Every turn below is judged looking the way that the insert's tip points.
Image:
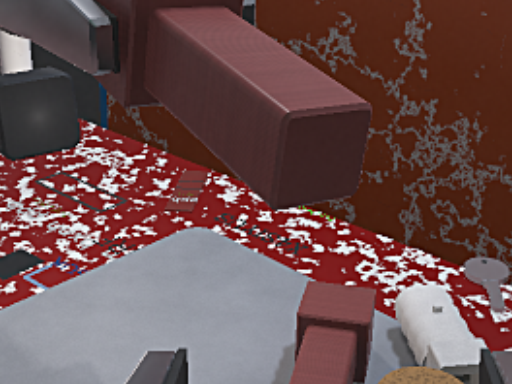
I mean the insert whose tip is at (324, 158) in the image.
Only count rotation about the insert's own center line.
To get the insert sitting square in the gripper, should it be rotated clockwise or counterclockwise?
clockwise

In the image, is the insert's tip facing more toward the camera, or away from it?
toward
